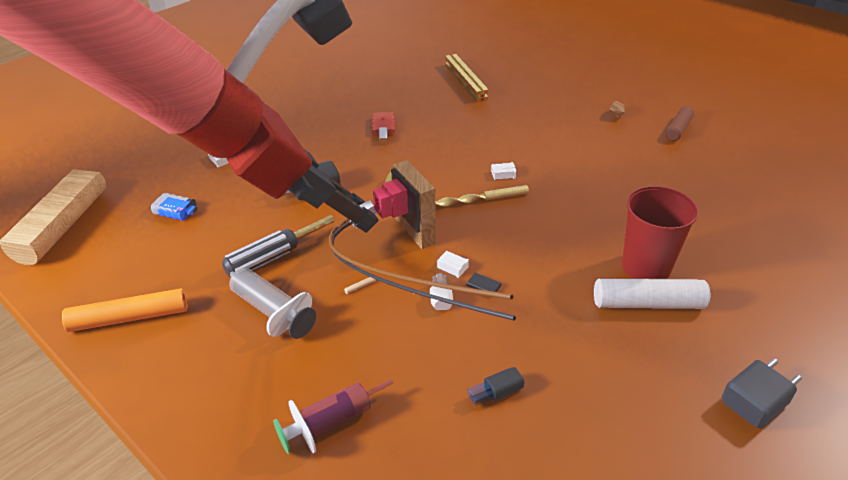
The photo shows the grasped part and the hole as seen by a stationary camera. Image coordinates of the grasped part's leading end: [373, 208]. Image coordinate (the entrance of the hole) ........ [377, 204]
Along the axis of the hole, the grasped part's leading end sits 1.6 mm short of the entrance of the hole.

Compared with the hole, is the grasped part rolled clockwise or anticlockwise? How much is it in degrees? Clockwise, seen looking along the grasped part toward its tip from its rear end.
Unclear from this view: probably between 27 degrees clockwise and 2 degrees anticlockwise. A closer look or another angle would help.

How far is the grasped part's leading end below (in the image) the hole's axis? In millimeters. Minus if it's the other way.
+2.1

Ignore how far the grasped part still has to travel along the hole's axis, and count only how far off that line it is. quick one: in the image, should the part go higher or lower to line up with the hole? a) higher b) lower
a

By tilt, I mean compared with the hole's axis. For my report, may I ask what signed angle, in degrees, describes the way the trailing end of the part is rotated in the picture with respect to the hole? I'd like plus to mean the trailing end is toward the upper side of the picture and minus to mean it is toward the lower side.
-8°

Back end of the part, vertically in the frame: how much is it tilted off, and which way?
8°, down

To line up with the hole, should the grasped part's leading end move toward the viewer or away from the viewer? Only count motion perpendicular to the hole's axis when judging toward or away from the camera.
Toward

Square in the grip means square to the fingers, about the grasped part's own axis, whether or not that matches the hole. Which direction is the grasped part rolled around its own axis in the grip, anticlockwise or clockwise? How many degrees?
Hard to tell from this view: probably between 8 degrees clockwise and 21 degrees anticlockwise. I'd look again from closer, or from another side.

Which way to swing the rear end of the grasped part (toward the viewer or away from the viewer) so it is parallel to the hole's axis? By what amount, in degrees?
Toward, 8 degrees

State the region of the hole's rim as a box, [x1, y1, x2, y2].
[374, 195, 380, 214]

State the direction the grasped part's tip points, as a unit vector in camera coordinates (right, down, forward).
[0.85, -0.47, 0.23]

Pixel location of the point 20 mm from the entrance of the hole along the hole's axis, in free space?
[357, 211]

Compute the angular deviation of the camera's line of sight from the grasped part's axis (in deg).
80 degrees

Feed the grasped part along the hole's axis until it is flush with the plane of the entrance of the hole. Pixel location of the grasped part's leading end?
[375, 207]

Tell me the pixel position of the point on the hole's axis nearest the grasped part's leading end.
[375, 205]
